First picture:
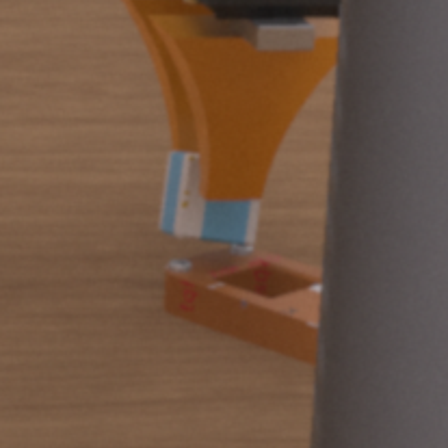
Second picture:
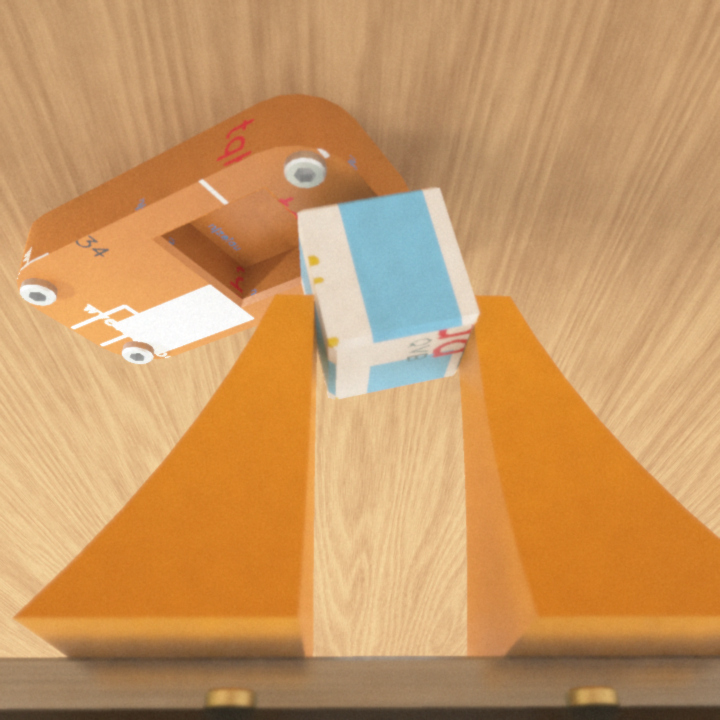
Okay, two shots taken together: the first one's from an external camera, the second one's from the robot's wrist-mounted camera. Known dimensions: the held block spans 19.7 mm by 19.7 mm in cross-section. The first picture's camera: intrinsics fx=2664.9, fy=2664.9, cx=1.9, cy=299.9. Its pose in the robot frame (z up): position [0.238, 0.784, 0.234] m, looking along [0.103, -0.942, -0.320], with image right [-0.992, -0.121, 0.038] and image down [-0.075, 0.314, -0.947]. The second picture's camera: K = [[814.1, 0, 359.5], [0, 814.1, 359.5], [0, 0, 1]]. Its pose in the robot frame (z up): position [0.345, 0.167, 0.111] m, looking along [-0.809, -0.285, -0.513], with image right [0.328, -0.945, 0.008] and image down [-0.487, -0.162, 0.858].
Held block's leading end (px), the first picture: x=205, y=239
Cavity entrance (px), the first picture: x=266, y=279
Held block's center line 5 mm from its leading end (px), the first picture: x=208, y=219
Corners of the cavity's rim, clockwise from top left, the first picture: x=207, y=276, x=262, y=261, x=324, y=281, x=270, y=297
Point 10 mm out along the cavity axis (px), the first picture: x=268, y=240
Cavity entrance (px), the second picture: x=251, y=253
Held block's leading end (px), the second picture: x=364, y=233
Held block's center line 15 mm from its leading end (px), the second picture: x=389, y=324
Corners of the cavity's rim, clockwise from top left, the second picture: x=159, y=240, x=264, y=192, x=340, y=265, x=241, y=303
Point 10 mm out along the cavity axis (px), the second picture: x=247, y=304
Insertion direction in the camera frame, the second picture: [-0.01, -0.86, 0.51]
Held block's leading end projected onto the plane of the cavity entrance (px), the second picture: x=364, y=207
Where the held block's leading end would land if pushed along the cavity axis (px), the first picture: x=204, y=258

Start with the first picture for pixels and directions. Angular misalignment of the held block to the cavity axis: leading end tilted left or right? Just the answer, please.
Left

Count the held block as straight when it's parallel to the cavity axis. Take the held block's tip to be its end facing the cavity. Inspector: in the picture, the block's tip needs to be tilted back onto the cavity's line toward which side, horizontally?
Right

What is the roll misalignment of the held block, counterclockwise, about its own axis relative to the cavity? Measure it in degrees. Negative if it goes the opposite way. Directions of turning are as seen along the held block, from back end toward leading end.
-32.7

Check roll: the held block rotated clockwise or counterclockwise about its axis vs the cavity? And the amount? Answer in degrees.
32.7° clockwise

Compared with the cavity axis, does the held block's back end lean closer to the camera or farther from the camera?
Farther

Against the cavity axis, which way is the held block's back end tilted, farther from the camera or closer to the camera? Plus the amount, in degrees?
14.8° farther

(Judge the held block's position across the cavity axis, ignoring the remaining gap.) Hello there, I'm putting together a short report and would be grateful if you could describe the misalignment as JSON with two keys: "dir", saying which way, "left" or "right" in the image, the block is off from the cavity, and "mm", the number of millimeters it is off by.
{"dir": "left", "mm": 15.8}

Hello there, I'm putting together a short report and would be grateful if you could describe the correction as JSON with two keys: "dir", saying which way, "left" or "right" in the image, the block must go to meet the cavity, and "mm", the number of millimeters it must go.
{"dir": "right", "mm": 15.8}

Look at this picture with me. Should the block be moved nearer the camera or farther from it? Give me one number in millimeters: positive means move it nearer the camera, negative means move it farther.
+13.8 mm

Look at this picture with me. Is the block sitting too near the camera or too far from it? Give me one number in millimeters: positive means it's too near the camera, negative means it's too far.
-13.8 mm

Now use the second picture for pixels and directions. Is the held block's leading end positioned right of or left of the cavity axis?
Right

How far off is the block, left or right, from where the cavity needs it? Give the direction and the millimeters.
17.1 mm right
